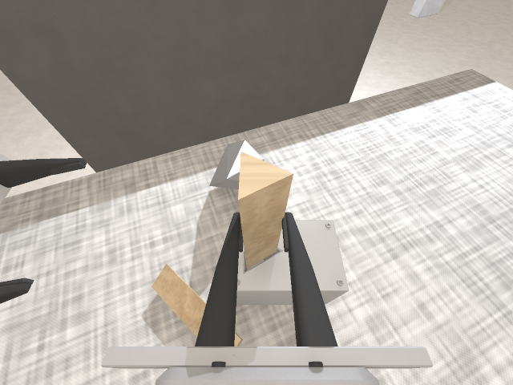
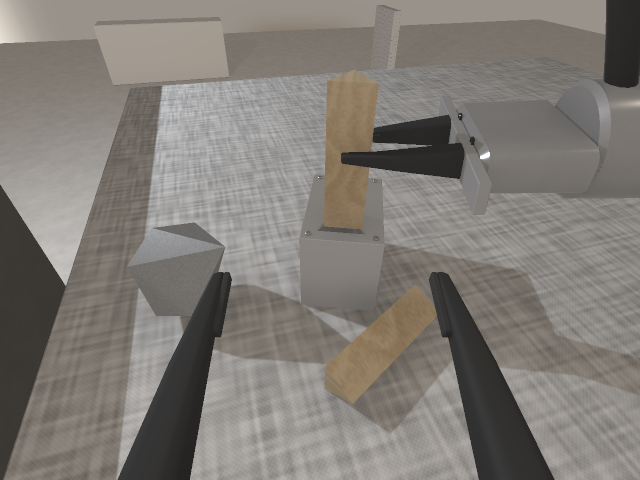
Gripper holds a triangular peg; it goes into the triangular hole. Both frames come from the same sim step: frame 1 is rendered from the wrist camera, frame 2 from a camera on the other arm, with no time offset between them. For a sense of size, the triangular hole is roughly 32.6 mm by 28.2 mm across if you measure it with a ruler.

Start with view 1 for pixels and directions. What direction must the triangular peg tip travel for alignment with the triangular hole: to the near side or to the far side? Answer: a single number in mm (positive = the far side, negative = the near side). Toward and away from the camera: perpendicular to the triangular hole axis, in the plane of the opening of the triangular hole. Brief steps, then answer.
View 1: tip at (257, 251), triangular hole at (257, 250)
View 2: tip at (343, 221), triangular hole at (341, 223)
Let g be the gap along the axis, d the offset away from view 1's camera, and s the offset to the right in view 1
s ≈ 0.0 mm
In view 1 it looks -0.7 mm out along the axis: 0.34 g + 0.94 d = -0.7
In view 2 it looks 1.5 mm out along the axis: 0.8 g + 0.02 d + 0.6 s = 1.5
Solving: g = 1.9 mm, d = -1.4 mm
=> 1.4
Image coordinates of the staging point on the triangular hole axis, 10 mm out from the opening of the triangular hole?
(257, 245)
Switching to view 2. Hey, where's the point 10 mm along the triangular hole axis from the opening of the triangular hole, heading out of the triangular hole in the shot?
(342, 211)
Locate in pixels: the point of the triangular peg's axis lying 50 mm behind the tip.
(348, 155)
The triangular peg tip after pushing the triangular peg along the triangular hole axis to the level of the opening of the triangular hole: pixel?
(343, 223)
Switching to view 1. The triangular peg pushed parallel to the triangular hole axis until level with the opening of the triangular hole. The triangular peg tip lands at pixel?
(257, 252)
